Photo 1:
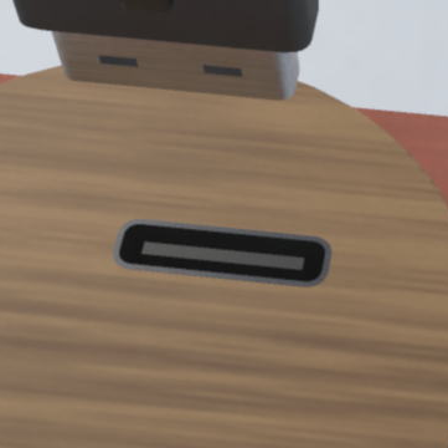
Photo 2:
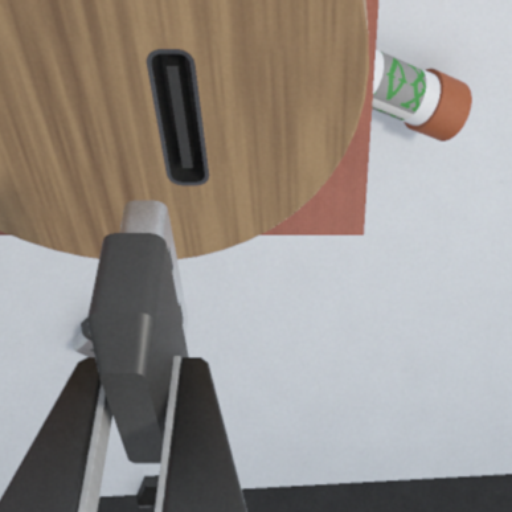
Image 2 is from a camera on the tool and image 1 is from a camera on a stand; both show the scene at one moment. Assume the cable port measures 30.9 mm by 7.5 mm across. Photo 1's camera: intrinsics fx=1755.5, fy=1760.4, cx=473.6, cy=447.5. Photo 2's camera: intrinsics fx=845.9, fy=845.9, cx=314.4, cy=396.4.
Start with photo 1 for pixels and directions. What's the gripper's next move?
It's lined up and straight, so guide it straight in.
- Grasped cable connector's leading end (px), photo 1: (181, 70)
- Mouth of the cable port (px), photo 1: (222, 252)
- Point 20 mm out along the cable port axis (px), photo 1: (204, 169)
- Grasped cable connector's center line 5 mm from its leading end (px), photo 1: (176, 44)
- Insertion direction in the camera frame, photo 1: [0.00, 0.49, 0.87]
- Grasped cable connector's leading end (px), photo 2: (158, 266)
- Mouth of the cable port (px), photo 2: (179, 122)
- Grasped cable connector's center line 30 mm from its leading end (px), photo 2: (138, 406)
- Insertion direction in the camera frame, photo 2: [0.00, -0.82, 0.58]
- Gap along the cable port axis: 40.5 mm
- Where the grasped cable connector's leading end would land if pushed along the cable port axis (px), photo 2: (179, 121)
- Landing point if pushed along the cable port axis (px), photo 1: (221, 252)
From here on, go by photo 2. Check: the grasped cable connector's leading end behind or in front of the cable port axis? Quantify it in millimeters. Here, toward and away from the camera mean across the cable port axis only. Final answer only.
In front, 0.1 mm
